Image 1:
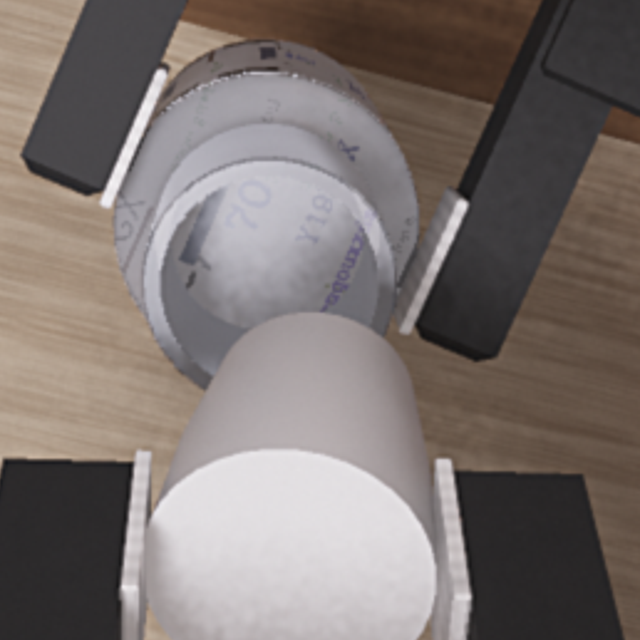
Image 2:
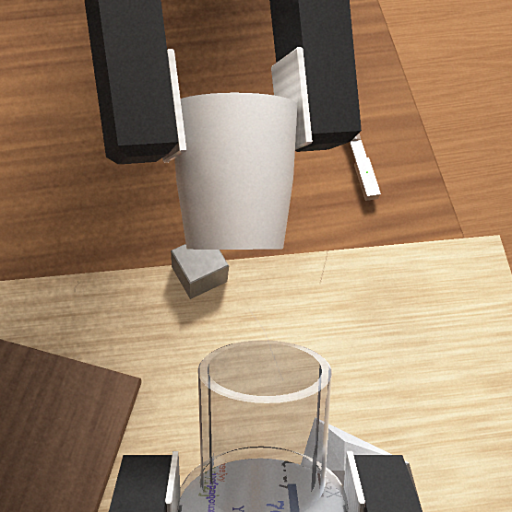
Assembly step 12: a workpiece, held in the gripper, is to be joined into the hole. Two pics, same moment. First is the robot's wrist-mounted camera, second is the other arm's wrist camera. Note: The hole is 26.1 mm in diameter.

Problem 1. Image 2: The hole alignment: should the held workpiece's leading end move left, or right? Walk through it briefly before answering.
Leading end at (235, 248), hole at (264, 367)
Gap along the axis ≈ 27.1 mm
Pushed straight in, it lands at (235, 359)
Its miss has a component of 29.3 px left
Scale that way ≈ 4.31 px/mm
Offset = 29.3 / 4.31 = 6.8 mm
Final answer: Right

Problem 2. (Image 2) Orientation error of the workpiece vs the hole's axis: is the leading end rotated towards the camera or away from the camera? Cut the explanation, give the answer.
Towards

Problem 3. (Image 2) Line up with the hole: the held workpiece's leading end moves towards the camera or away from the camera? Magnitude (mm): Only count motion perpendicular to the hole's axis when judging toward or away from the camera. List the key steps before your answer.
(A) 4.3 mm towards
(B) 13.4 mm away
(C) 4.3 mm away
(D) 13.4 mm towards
Image 2: leading end at (235, 248), hole at (264, 367)
Image 1: leading end at (314, 400), hole at (269, 284)
Let g be the gap along the axis, d the offset away from image 2's camera, and s the offset to the right in image 2
s ≈ -6.8 mm
In image 2 it looks 25.8 mm out along the axis: 0.89 g + 0.46 d + 0.01 s = 25.8
In image 1 it looks 12.4 mm out along the axis: 0.21 g + 0.87 d - 0.44 s = 12.4
Solving: g = 26.8 mm, d = 4.3 mm
Final answer: A
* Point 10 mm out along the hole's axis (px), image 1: (270, 303)
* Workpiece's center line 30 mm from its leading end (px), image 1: (287, 574)
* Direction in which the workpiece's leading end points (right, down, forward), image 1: [0.09, -0.41, 0.91]
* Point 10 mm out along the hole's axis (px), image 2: (265, 327)
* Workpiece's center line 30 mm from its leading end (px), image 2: (234, 107)
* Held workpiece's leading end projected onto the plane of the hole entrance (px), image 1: (306, 337)

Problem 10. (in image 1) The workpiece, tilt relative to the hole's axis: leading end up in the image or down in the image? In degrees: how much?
Up, 16 degrees

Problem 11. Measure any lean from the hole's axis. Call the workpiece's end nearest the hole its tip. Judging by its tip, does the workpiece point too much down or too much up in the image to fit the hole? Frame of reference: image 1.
up

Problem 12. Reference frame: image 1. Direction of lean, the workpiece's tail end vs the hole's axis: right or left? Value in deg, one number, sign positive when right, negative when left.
-7

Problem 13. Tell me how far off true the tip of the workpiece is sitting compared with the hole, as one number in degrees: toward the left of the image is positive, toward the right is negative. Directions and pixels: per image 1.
-7°
